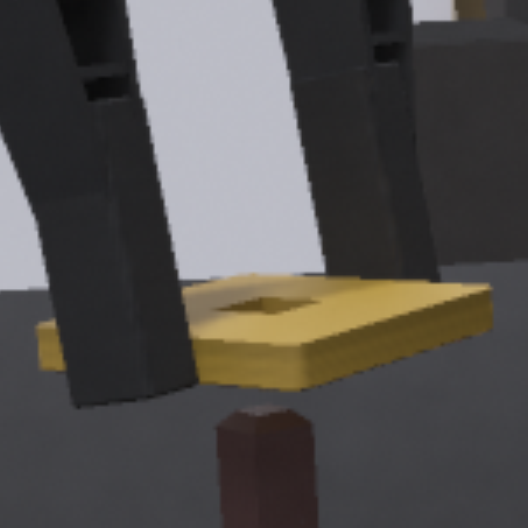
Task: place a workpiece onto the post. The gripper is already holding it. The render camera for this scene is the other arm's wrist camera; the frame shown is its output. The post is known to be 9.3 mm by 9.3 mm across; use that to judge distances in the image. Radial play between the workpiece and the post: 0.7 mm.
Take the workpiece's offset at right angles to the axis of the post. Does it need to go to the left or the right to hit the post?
left
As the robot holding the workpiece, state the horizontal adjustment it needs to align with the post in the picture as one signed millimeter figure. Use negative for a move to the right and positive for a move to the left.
+2 mm
